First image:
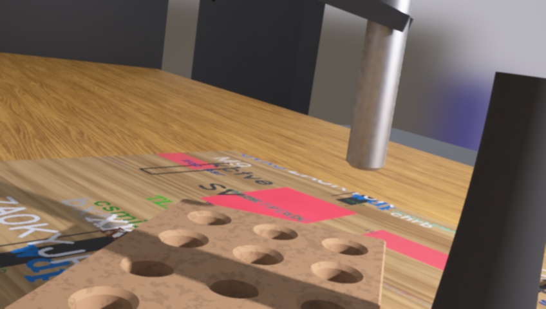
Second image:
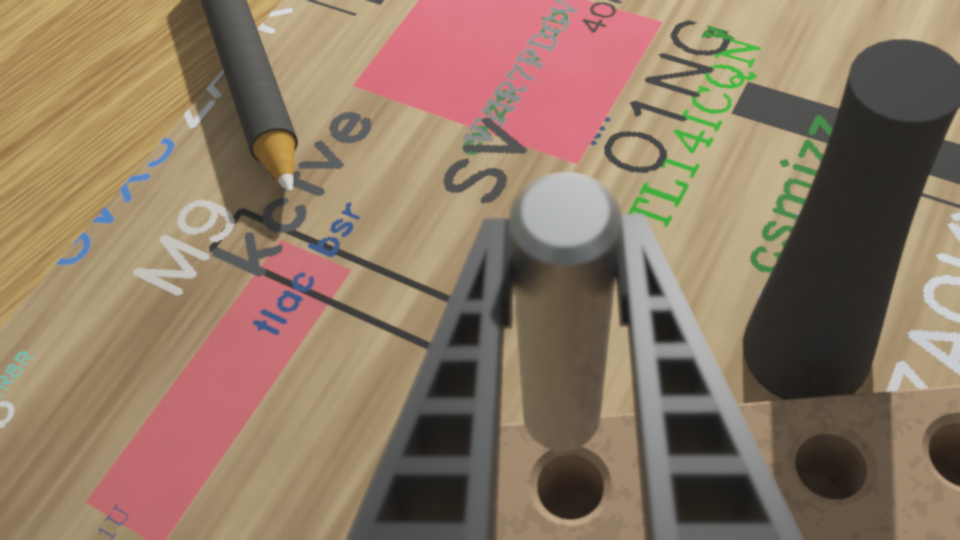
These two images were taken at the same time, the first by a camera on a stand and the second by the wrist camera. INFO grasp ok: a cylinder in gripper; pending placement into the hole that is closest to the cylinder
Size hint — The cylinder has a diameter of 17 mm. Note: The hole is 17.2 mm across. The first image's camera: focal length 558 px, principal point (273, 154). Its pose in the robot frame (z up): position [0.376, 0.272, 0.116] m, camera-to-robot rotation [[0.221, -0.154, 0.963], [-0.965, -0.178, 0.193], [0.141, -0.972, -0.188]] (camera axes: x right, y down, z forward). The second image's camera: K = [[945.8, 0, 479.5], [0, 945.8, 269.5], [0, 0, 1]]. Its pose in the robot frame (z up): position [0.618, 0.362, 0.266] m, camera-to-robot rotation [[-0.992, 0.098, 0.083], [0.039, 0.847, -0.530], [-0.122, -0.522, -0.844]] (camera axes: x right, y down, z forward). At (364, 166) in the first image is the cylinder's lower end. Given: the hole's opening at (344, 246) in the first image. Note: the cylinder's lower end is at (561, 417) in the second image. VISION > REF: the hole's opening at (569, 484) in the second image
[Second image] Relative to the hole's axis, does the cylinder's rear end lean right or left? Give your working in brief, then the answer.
Tip at (561, 417)
50 mm back along its center line: (563, 308)
If it were straight, that would be at (547, 307)
The difference has a component of 15.5 px right
At about 5.67 px/mm, that's 15.5 / 5.67 = 2.7 mm
Its rear end leans asin(2.7 / 50) = 3° that way, so its tip points left
=> Right
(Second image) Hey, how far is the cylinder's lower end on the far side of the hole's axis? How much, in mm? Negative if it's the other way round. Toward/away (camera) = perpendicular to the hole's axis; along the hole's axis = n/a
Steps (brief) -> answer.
The second image: tip at (561, 417), hole at (569, 484)
The first image: tip at (364, 166), hole at (344, 246)
Let g be the gap along the axis, d the offset away from the second image's camera, and s the offset to the right in the second image
s ≈ 0.1 mm
In the second image it looks 14.4 mm out along the axis: 0.33 g + 0.95 d = 14.4
In the first image it looks 35.8 mm out along the axis: 0.95 g - 0.32 s = 35.8
Solving: g = 37.7 mm, d = 2.1 mm
=> 2.1
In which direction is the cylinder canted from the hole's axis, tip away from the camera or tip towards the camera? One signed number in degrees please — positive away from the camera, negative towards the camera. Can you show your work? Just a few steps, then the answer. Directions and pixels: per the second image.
If it were straight, the cylinder would be seen about 23° from end-on
It's seen about 22° from end-on
Its rear end leans 23 - 22 = 1° towards the camera, so its tip points away from the camera
=> 1
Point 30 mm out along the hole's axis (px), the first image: (356, 182)
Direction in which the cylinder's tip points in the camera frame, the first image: [-0.12, 0.96, 0.24]
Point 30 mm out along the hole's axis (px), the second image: (564, 440)
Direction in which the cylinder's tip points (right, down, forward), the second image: [0.07, 0.52, 0.85]
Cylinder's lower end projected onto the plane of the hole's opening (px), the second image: (569, 475)
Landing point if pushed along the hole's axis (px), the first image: (349, 247)
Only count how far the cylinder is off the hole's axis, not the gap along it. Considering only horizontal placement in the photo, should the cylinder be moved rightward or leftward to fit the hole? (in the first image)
It should be moved leftward.
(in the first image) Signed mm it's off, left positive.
-2.3 mm
